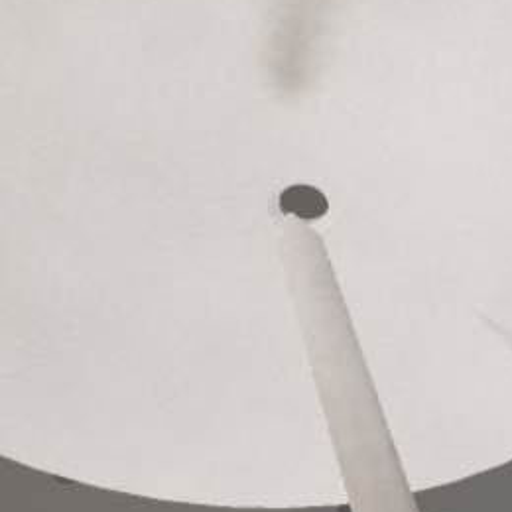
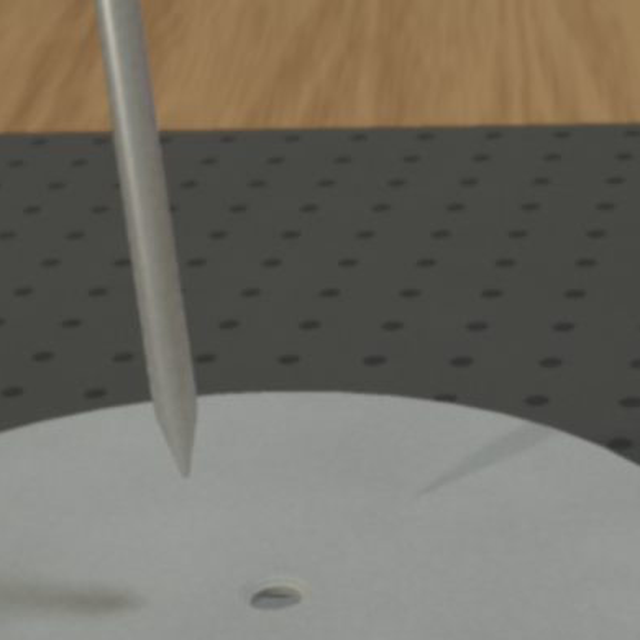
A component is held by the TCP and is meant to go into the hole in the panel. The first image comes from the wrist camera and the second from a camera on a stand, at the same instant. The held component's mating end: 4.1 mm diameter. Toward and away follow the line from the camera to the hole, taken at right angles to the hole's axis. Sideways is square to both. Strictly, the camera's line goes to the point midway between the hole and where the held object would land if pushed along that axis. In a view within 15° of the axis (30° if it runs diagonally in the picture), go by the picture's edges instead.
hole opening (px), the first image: x=302, y=208
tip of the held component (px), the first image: x=290, y=215
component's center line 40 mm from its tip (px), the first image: x=379, y=493
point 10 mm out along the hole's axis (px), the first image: x=284, y=265
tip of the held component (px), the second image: x=185, y=477
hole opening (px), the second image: x=275, y=591
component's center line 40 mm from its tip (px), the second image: x=122, y=45
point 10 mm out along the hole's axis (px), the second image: x=264, y=497
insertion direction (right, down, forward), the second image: [0.09, 0.90, 0.43]
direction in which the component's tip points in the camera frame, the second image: [0.14, 0.98, 0.12]
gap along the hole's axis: 11.9 mm
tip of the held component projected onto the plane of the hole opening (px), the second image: x=200, y=589
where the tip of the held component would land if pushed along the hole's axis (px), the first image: x=311, y=149
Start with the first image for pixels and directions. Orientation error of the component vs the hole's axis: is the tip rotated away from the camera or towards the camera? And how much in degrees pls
away, 9.0°
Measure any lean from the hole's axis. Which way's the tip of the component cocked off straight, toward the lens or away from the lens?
Away
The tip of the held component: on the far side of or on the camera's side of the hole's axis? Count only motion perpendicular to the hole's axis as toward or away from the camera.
camera's side
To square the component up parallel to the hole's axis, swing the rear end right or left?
left
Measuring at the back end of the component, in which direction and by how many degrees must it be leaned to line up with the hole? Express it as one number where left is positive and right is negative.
+16.2°
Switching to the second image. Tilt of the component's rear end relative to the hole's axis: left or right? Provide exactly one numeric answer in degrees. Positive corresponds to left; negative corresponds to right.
1.1
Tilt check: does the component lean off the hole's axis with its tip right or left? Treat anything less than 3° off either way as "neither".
neither
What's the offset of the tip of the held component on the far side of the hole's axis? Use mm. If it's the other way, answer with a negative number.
2.3
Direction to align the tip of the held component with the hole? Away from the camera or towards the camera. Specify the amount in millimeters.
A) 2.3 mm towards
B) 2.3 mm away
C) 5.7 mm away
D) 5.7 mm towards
A
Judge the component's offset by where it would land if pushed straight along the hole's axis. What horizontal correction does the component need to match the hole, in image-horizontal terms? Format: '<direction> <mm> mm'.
right 7.0 mm
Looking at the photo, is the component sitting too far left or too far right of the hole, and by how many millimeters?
Too far left, 7.0 mm
